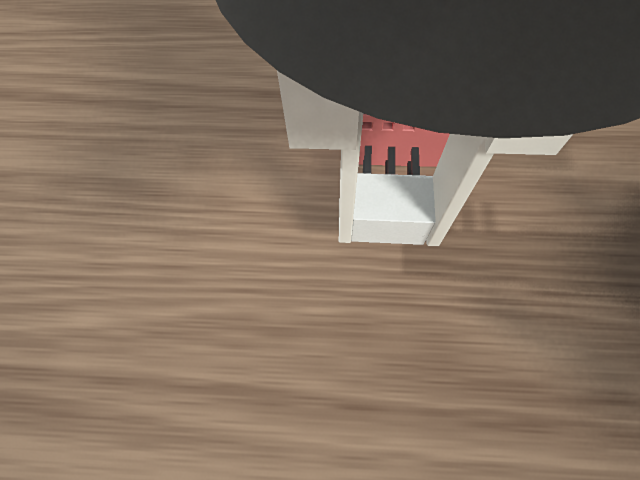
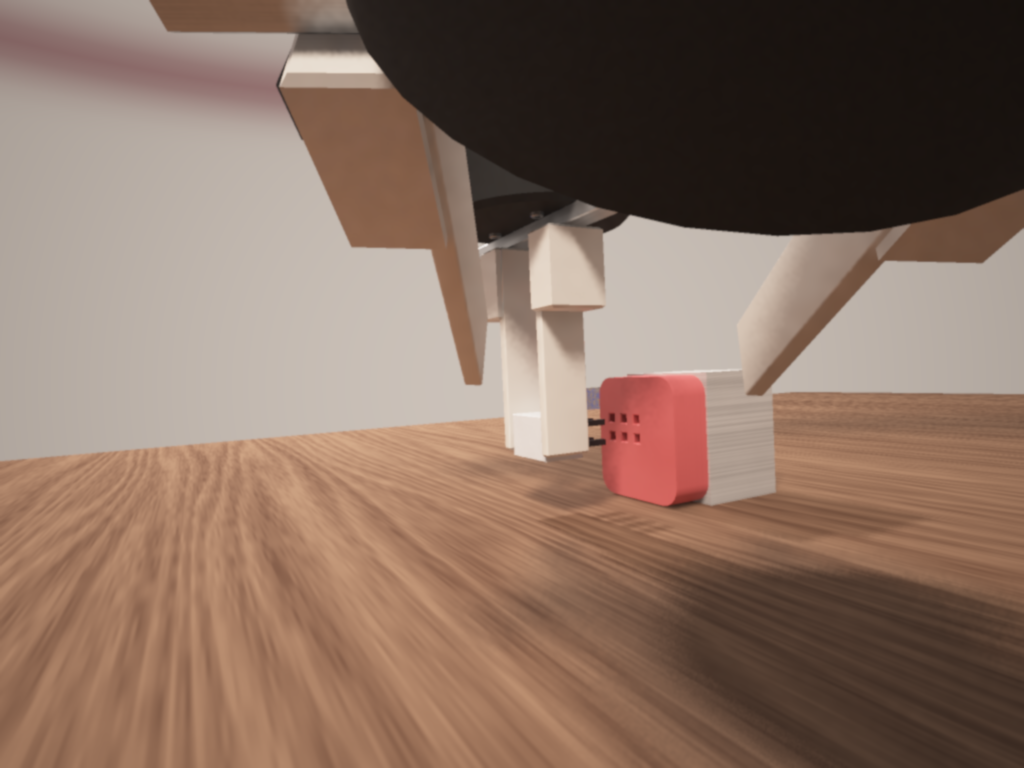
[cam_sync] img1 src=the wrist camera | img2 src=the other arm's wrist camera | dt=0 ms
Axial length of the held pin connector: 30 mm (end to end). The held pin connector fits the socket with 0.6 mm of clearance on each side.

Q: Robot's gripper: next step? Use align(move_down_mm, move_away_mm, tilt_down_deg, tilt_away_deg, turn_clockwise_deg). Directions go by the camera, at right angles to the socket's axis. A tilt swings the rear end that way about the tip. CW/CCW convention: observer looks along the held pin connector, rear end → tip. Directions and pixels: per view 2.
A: align(0.4, -0.1, 0, -1, 0)

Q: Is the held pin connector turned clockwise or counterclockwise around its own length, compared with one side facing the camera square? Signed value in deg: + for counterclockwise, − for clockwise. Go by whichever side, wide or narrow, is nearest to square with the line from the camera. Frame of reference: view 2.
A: -7
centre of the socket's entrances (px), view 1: (389, 119)
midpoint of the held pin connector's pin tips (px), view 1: (389, 155)
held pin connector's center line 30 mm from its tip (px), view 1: (390, 231)
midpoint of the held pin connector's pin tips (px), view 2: (592, 430)
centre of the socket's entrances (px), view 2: (623, 427)
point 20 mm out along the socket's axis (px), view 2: (585, 432)
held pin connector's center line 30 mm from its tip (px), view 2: (529, 437)
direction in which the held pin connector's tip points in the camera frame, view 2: [0.89, -0.05, 0.46]
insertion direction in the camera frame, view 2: [0.88, -0.05, 0.47]
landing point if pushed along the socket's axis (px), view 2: (623, 427)
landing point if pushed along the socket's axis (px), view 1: (389, 118)
